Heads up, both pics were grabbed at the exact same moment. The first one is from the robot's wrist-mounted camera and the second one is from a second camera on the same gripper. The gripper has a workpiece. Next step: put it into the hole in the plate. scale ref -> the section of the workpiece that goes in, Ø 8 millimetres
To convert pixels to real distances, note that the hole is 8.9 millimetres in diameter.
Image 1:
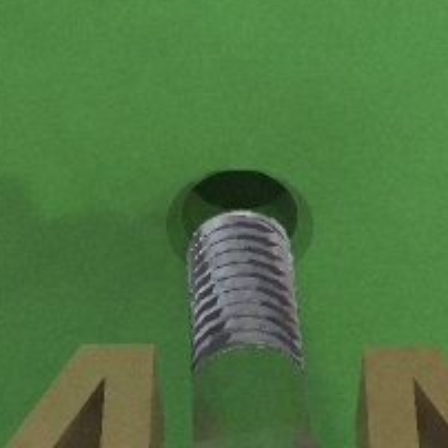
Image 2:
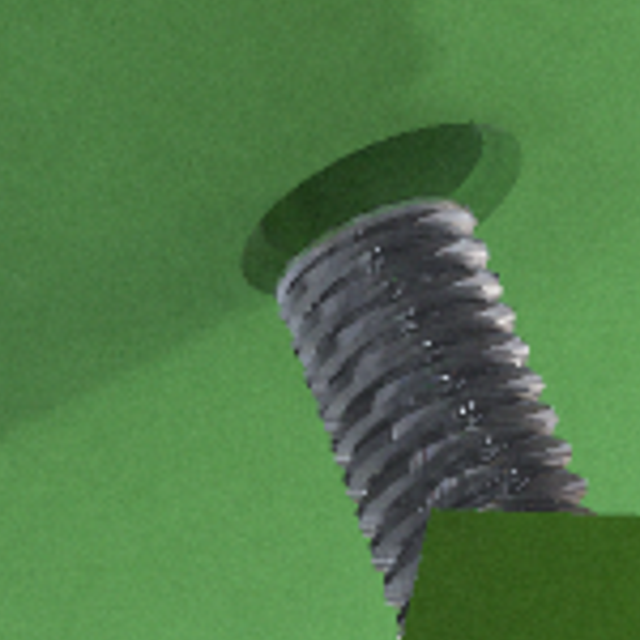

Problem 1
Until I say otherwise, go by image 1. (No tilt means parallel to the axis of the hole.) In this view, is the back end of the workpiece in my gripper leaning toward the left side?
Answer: No
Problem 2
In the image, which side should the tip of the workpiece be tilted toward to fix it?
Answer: Right
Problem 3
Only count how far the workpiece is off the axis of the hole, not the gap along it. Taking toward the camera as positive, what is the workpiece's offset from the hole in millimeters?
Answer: -1 mm
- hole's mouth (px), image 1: [239, 226]
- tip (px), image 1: [239, 248]
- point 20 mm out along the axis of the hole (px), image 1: [241, 447]
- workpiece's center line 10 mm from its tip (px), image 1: [246, 351]
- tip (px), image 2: [371, 249]
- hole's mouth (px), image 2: [383, 212]
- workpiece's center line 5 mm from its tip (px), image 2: [421, 375]
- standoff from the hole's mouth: 1 mm
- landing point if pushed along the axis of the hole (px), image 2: [359, 220]
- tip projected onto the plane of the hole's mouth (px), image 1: [239, 236]
